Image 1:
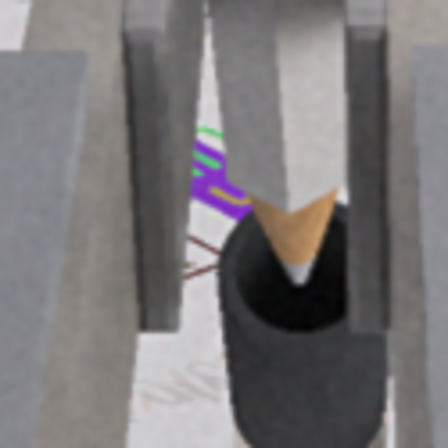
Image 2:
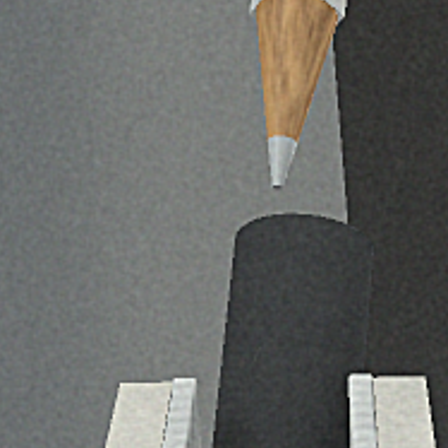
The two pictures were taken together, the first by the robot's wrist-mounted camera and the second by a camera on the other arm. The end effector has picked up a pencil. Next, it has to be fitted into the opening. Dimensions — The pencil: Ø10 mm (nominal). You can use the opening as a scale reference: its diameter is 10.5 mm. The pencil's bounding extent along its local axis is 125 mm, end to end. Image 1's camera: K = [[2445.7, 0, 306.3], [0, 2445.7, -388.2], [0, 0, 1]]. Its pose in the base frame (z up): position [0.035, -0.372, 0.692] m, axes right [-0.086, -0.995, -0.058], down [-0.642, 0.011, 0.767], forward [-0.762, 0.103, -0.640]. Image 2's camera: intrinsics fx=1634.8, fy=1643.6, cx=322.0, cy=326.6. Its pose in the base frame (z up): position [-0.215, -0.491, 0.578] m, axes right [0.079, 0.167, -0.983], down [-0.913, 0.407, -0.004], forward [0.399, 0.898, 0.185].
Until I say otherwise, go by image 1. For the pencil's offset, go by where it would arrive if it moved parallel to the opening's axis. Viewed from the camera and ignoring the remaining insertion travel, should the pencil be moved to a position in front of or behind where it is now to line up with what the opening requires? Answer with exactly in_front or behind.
behind
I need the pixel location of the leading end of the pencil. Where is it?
[298, 276]
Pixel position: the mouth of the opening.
[302, 270]
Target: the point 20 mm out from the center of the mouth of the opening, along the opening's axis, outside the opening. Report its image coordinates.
[295, 145]
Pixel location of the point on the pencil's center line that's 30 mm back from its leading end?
[284, 70]
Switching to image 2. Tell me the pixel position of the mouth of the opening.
[304, 240]
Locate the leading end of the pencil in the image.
[277, 187]
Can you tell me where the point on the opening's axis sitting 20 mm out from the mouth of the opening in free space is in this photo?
[321, 59]
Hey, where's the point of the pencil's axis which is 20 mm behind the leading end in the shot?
[297, 11]
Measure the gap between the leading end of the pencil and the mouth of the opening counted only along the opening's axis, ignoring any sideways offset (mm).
6 mm
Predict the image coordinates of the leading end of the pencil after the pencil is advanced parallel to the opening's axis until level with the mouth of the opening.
[272, 239]
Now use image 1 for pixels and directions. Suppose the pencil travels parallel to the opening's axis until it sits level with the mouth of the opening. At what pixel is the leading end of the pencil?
[300, 309]
